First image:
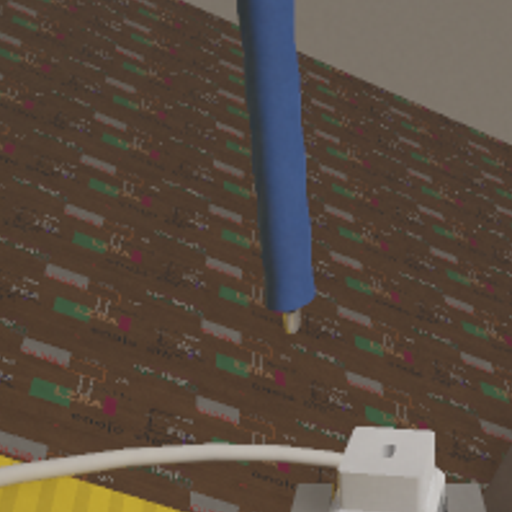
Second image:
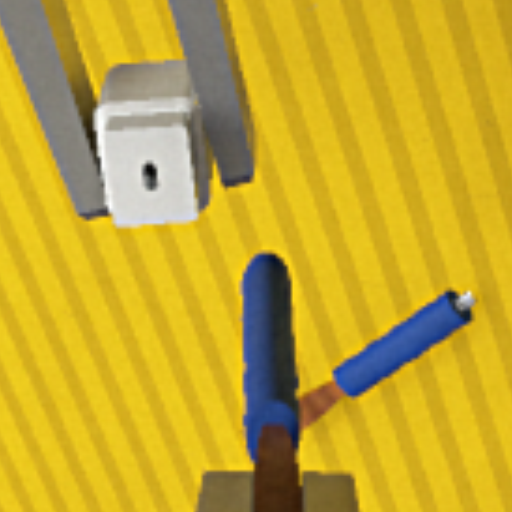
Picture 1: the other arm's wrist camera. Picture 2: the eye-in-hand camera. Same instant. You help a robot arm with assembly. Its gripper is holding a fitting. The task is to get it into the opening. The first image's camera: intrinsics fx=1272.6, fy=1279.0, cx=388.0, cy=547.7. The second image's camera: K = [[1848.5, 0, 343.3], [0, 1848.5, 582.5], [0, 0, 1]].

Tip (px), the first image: (292, 330)
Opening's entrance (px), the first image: (387, 450)
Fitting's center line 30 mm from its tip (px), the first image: (273, 102)
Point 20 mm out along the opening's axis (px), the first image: (386, 308)
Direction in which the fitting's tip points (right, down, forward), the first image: [0.04, 0.84, 0.54]
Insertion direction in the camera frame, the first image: [0.01, 0.85, 0.53]
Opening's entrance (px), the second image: (150, 176)
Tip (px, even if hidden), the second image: (265, 273)
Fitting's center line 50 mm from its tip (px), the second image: (273, 457)
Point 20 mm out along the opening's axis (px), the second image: (140, 236)
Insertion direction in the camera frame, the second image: [-0.03, -0.55, 0.84]
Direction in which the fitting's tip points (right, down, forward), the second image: [-0.05, -0.53, 0.85]
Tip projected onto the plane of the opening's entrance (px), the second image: (266, 236)
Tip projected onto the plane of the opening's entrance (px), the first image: (296, 412)
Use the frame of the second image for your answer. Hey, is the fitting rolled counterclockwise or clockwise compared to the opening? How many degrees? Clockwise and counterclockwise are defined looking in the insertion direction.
Hard to tell from this view: probably between 15° clockwise and 19° counterclockwise. A closer look or another angle would help.
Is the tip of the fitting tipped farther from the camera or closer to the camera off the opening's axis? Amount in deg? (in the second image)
Farther, 1°
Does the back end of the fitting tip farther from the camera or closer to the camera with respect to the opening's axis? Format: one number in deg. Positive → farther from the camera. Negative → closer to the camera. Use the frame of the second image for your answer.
-1
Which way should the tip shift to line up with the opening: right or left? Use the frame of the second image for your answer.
Left
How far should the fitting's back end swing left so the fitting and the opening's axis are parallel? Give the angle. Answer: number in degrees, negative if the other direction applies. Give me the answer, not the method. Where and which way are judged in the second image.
1
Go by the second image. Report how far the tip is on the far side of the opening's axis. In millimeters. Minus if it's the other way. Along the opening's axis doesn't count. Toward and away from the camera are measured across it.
6.5
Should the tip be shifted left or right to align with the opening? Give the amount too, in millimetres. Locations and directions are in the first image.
Right, 12.3 mm
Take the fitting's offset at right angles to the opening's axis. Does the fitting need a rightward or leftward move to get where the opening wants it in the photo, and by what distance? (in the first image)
Rightward, 12.3 mm
